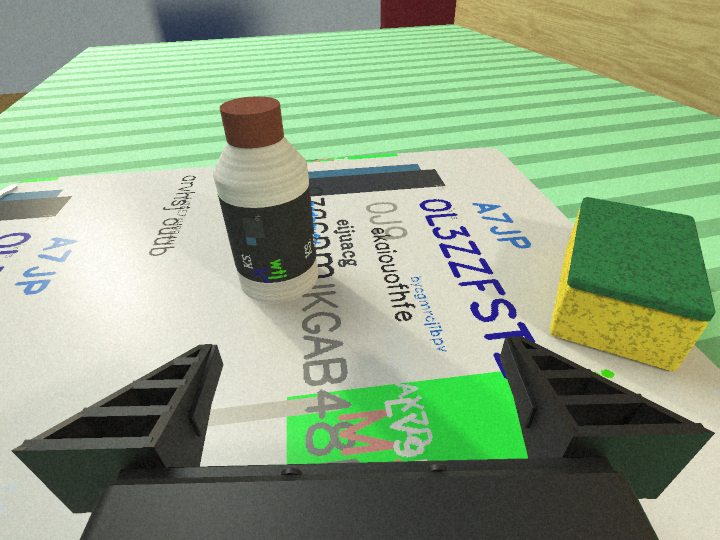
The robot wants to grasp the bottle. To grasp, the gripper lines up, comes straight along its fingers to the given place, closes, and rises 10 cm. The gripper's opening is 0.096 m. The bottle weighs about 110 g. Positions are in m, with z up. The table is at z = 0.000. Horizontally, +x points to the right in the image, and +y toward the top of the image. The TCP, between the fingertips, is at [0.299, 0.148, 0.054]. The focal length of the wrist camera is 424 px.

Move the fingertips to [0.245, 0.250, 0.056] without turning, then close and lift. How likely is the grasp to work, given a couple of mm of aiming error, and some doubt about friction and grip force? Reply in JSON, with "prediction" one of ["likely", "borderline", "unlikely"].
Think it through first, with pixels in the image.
Open fingertips: [168, 203] and [350, 198]
Their height above the table: 0.056 m
Way in: clear.
The fingers overlap it by 0.018 m from their tips.
Width at the pads: 0.045 m
Once gripped, the pads press on it about 15° from head-on.
Weight: about 110 g
Center of mass: [268, 214]
The pads can hold that.
Answer: {"prediction": "likely"}

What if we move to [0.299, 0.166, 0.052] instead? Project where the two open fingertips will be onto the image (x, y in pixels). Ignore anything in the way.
[234, 319] and [488, 313]

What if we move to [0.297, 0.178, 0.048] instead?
[239, 306] and [475, 300]

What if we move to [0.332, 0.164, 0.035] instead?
[325, 353] and [566, 347]

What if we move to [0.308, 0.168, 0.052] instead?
[258, 314] and [509, 308]

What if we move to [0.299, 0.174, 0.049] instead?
[240, 311] and [482, 305]

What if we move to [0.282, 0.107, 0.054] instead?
[117, 470] and [477, 461]

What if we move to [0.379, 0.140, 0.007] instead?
[444, 445] and [689, 439]
